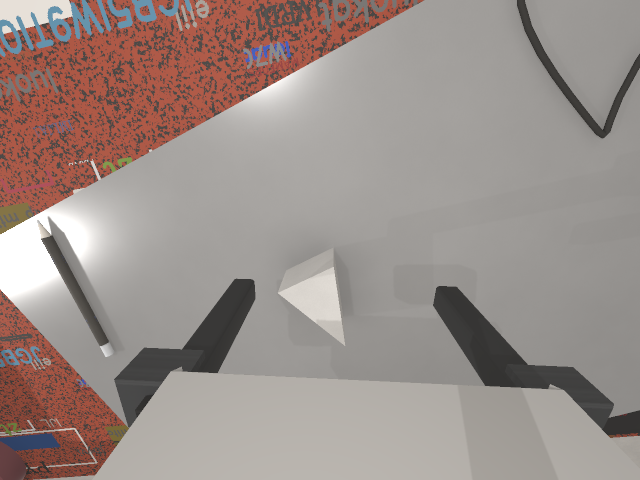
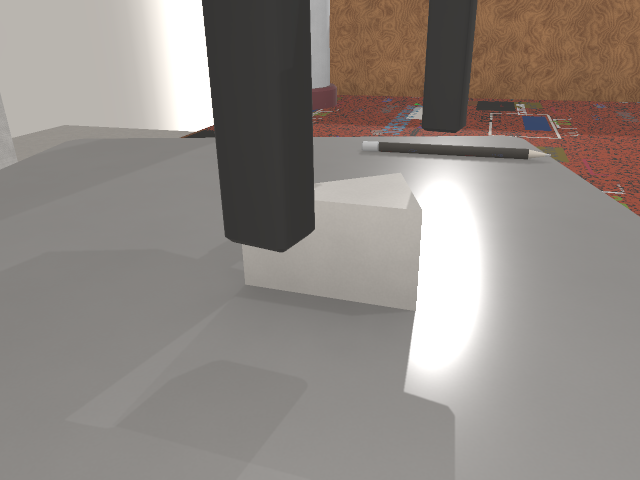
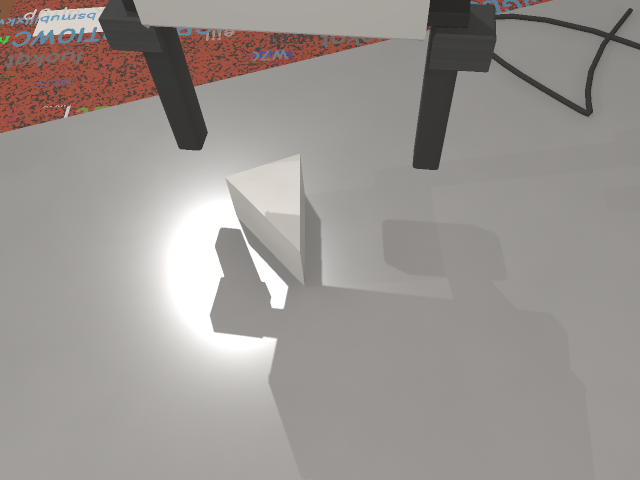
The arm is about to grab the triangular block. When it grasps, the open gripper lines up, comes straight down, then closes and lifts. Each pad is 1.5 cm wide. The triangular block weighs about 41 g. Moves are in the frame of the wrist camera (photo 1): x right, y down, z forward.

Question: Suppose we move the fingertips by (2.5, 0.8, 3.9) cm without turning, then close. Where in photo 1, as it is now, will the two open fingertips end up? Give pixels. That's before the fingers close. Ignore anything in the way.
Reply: (301, 289) and (445, 294)

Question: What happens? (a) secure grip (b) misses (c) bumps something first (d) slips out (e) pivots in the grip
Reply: c
